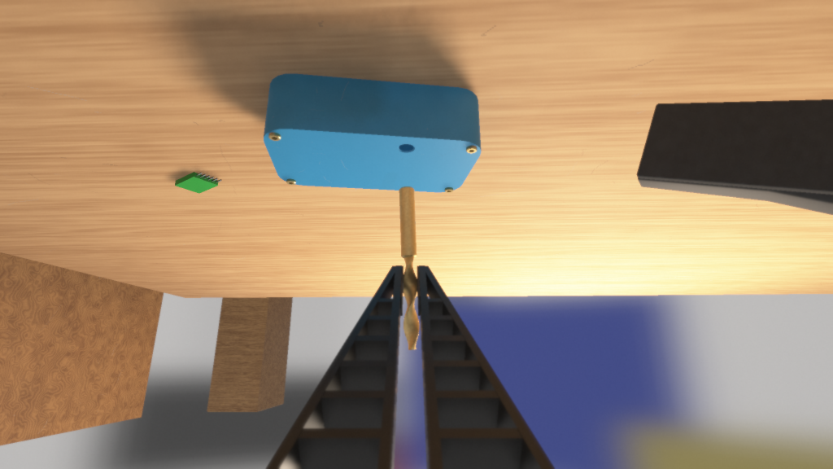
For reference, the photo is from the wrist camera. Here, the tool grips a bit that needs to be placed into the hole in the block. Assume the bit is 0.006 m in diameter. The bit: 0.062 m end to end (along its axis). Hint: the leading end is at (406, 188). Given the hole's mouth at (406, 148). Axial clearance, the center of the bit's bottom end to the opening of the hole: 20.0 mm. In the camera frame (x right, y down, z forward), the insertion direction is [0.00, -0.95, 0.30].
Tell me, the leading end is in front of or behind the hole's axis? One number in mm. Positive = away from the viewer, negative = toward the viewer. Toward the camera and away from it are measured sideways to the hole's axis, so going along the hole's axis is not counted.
-4

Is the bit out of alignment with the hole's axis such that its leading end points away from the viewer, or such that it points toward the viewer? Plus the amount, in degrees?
toward, 6°

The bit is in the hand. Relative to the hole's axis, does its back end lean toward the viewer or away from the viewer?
away

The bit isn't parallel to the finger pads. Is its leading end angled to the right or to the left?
left

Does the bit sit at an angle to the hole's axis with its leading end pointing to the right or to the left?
left

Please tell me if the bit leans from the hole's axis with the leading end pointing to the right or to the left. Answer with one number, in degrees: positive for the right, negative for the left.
-2

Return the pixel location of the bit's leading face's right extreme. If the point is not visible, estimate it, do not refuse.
(412, 188)

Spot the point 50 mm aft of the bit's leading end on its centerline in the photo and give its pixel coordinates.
(411, 316)

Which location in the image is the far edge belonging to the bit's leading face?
(406, 190)

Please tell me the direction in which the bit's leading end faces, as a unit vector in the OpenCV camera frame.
[-0.03, -0.98, 0.20]

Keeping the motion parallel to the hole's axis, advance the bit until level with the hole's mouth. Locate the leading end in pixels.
(406, 143)
